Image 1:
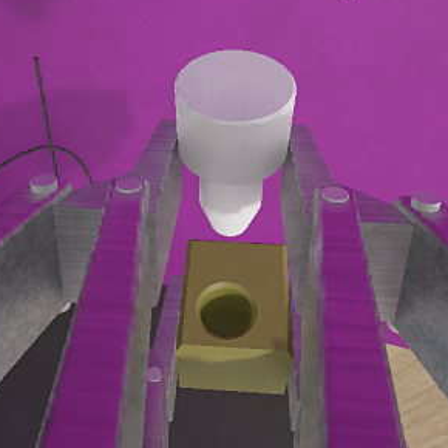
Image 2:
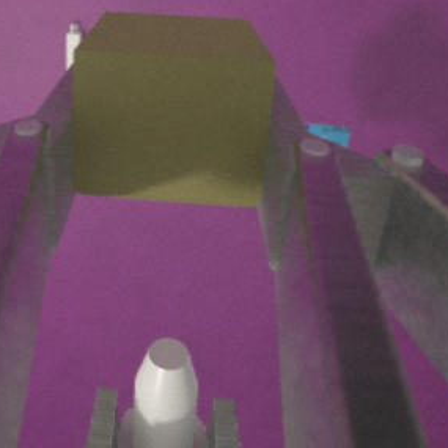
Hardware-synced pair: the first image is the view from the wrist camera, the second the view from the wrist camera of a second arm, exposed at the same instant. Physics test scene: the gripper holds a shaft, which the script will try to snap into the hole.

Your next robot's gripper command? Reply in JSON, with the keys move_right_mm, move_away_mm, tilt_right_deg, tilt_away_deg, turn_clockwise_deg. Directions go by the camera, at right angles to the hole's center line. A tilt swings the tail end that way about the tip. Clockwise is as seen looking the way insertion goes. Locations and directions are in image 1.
{"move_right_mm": 0.1, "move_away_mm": 0.5, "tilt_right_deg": 0, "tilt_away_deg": 0, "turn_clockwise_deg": 0}
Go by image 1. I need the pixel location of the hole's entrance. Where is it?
(226, 309)
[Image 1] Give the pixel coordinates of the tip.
(229, 220)
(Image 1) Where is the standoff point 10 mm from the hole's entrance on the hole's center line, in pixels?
(226, 294)
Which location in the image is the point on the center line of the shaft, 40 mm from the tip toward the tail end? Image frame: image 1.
(234, 109)
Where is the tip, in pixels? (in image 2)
(168, 353)
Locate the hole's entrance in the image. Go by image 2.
(180, 173)
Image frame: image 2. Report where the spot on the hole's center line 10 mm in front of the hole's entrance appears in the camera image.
(178, 211)
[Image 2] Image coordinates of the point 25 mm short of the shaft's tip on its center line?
(163, 428)
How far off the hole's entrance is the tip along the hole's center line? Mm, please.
50 mm
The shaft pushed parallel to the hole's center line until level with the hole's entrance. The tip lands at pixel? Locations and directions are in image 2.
(180, 174)
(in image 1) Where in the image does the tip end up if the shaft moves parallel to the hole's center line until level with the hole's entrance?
(225, 311)
